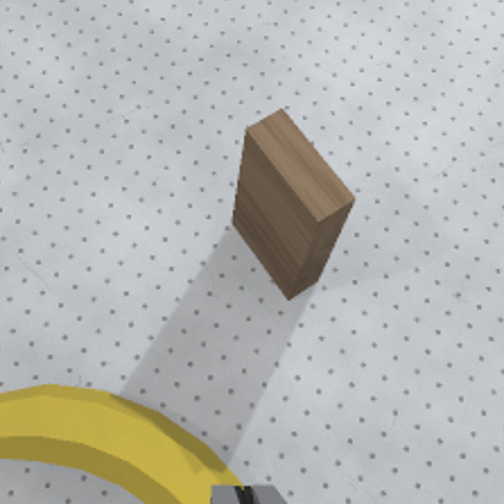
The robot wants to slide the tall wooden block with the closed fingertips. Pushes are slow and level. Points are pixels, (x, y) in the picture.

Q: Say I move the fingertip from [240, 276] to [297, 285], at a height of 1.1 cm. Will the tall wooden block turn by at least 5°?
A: Yes.
